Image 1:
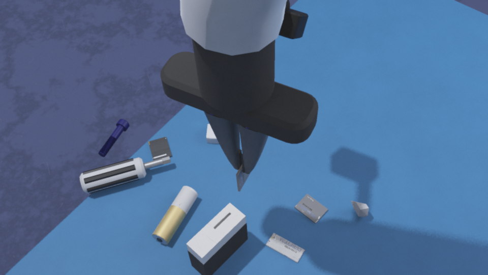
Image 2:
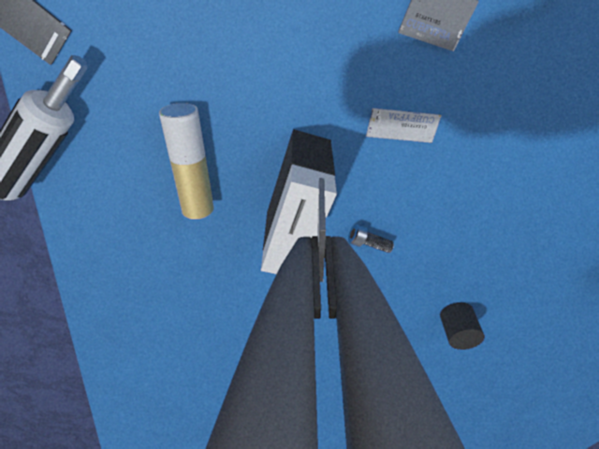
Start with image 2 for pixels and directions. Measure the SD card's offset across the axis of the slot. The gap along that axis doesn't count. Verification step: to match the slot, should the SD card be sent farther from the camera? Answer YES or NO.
YES
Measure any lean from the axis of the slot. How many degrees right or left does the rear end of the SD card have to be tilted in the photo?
2° right.
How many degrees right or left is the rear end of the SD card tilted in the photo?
2° left.
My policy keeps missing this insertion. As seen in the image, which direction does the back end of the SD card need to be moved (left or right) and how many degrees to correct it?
Right, 2 degrees
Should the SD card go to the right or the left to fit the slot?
It should go to the left.
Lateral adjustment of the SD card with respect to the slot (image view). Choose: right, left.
Left
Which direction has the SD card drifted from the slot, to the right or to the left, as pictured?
It has drifted to the right.
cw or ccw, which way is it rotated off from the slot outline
ccw
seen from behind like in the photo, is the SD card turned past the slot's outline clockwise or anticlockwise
anticlockwise
